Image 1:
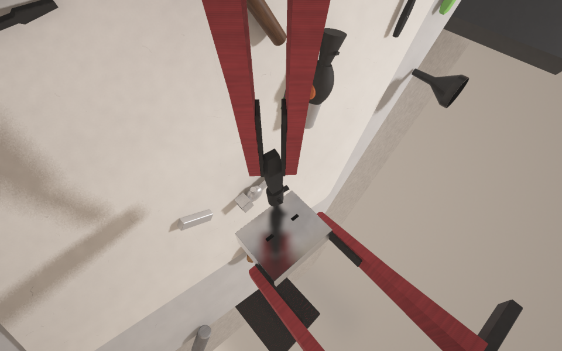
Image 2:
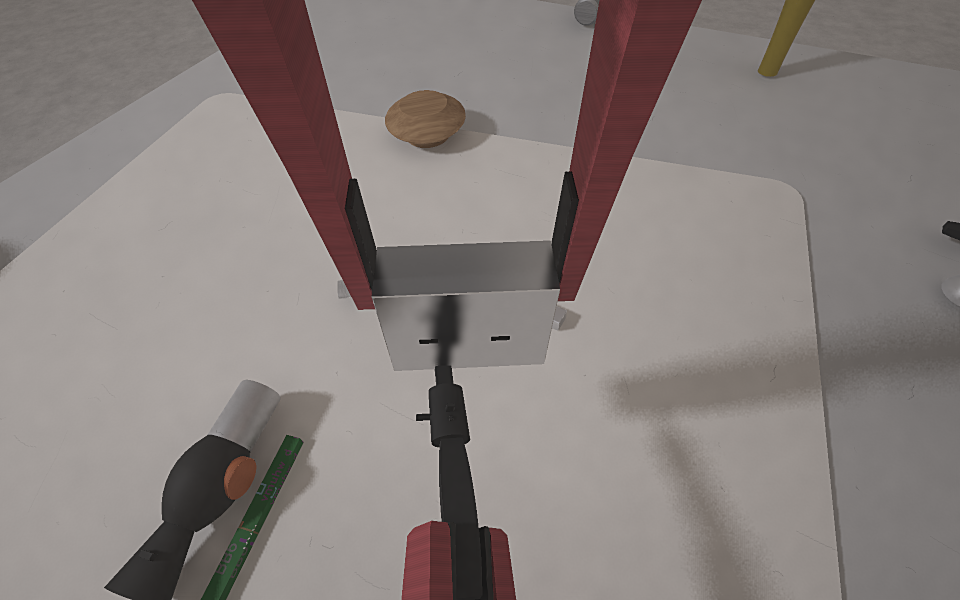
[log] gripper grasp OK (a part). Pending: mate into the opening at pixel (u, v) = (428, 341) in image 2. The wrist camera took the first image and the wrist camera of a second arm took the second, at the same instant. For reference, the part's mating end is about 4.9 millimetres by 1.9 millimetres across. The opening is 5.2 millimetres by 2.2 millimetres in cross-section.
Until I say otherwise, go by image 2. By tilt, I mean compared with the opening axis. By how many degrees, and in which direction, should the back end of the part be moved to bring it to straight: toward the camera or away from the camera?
4°, away from the camera

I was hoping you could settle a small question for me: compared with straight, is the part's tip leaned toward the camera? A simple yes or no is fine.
No

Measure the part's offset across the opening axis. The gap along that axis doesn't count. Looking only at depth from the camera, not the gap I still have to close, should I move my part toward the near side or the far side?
Toward the near side.

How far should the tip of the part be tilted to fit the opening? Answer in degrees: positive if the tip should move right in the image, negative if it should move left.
+5°

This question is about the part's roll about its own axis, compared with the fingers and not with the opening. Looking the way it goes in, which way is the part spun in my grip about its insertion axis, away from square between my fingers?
Counterclockwise

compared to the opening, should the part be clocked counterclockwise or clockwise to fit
counterclockwise

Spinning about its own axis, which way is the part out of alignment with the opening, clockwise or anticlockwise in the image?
It's out clockwise.

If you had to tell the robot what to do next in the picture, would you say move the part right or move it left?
I'd say move it left.

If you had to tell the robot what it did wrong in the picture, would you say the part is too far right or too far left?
I'd say it's too far right.

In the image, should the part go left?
Yes
